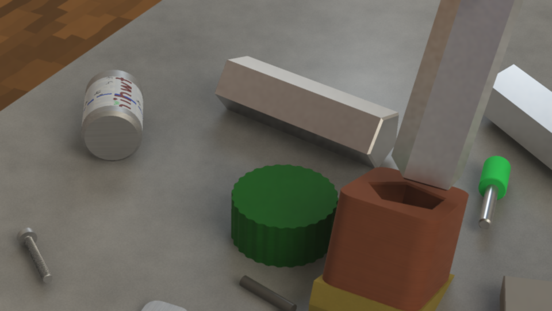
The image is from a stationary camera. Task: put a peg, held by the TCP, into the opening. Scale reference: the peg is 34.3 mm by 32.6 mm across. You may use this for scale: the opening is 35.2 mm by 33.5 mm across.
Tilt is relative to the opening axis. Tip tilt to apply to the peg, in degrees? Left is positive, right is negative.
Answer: -5.0°

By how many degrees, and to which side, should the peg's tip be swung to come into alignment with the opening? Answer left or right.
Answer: 5.0 degrees, right

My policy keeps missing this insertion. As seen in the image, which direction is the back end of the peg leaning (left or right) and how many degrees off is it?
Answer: Right, 5.0 degrees

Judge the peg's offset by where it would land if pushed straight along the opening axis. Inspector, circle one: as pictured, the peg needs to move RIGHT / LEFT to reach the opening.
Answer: Left

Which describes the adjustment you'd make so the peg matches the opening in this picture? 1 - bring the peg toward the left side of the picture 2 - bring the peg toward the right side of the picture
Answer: 1

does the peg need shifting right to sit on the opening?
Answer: no

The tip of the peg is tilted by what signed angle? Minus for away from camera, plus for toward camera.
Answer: -8.2°

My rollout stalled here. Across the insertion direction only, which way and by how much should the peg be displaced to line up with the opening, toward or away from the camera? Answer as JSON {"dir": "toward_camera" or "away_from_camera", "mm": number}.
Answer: {"dir": "toward_camera", "mm": 4.6}

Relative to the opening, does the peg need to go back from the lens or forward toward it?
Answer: Forward toward the lens, 4.6 mm.
